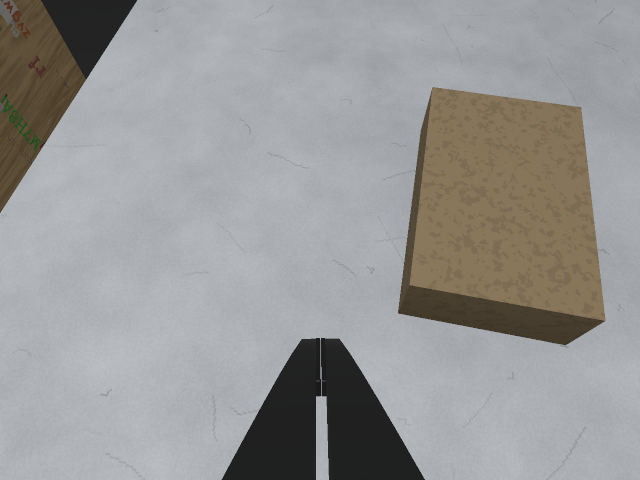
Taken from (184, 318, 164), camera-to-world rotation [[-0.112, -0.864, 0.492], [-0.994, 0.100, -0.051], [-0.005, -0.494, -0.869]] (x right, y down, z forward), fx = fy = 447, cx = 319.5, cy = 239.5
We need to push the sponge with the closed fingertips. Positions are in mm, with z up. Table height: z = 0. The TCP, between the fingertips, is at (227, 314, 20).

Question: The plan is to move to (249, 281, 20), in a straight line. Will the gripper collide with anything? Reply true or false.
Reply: true
